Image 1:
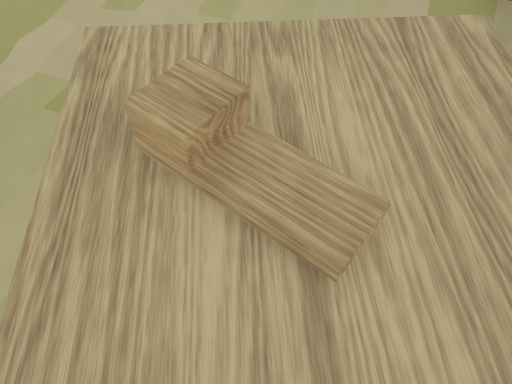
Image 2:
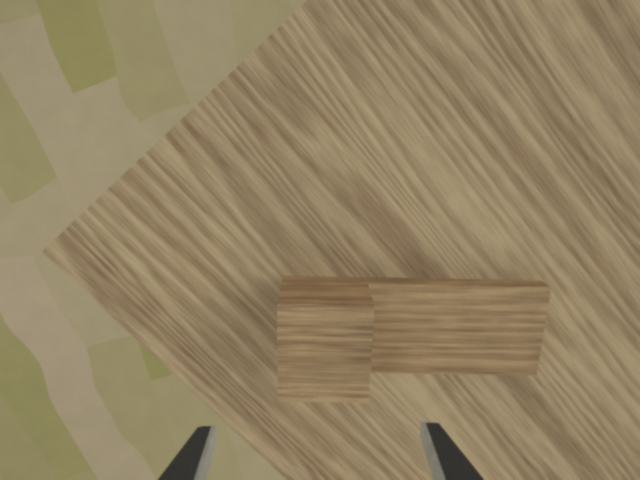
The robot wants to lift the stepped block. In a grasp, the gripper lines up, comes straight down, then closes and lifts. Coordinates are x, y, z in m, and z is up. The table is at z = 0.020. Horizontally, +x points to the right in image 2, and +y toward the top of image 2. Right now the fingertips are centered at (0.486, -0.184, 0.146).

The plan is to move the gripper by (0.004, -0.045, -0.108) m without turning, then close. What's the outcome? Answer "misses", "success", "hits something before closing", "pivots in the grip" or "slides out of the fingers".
success

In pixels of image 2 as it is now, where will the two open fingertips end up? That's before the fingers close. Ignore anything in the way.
(264, 376) and (384, 374)

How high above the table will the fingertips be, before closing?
0.018 m

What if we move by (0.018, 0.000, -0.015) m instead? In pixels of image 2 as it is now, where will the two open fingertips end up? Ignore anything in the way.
(271, 405) and (457, 403)

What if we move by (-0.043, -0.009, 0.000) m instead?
(100, 454) and (301, 451)
